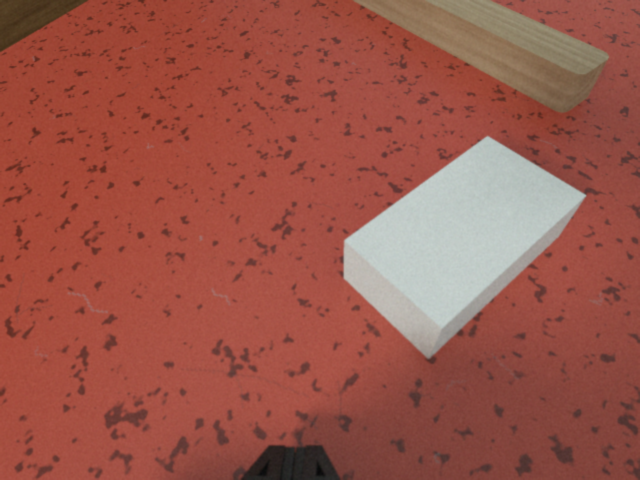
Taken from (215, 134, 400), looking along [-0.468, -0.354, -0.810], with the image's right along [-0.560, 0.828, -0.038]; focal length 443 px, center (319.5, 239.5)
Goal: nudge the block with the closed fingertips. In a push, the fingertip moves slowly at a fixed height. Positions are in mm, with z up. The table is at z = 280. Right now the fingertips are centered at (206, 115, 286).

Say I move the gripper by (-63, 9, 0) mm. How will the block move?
It slides, and turns counterclockwise by about 10° (seen from above).
